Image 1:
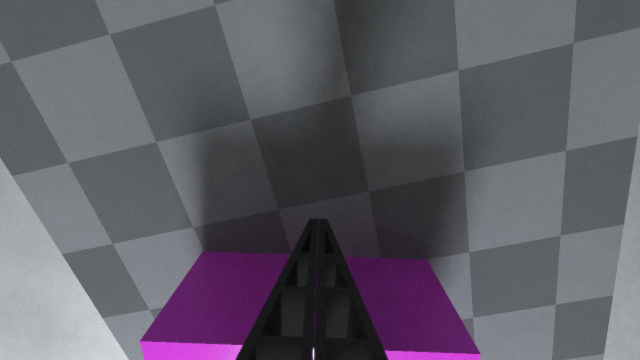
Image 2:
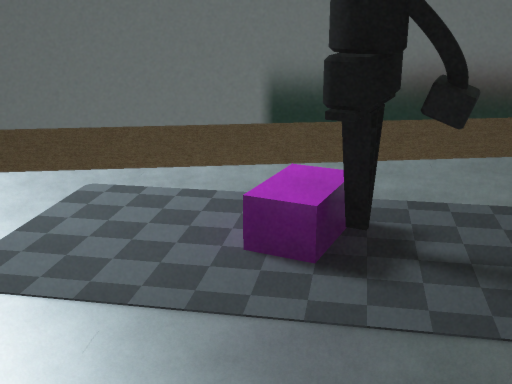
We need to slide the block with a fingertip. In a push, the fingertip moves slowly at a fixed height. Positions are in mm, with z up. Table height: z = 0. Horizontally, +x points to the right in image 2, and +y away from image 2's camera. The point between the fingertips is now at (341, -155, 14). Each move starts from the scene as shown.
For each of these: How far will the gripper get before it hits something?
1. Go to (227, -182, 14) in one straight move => About 10 mm
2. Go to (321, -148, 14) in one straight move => About 9 mm
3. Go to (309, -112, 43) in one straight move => About 12 mm
